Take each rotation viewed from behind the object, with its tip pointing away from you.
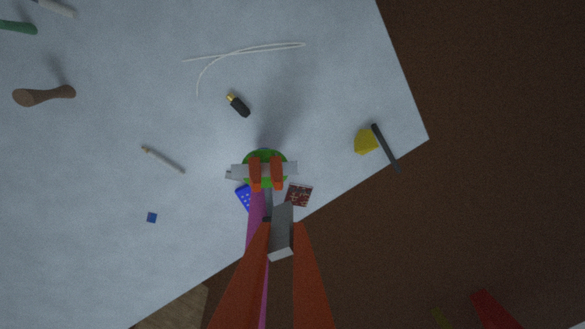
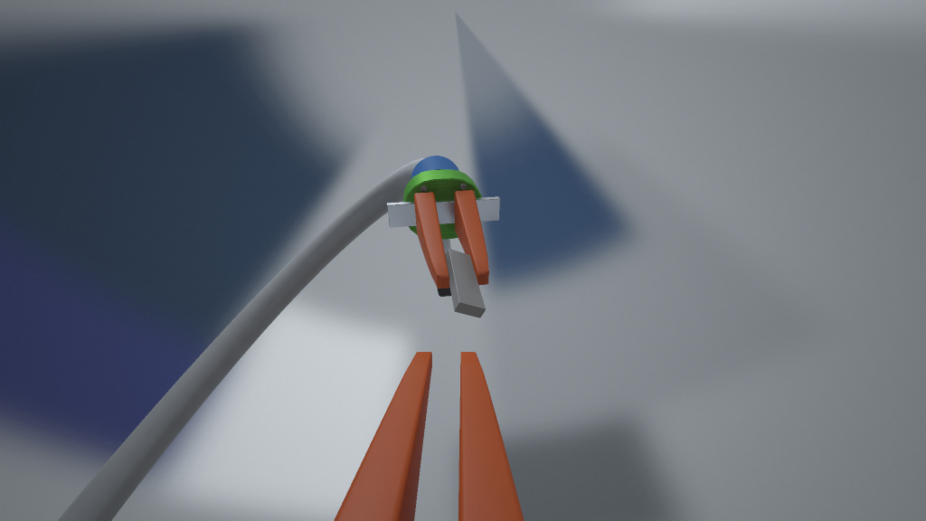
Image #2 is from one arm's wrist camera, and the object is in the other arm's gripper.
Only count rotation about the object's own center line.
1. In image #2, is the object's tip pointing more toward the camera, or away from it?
Toward

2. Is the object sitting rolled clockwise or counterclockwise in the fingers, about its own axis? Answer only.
Counterclockwise
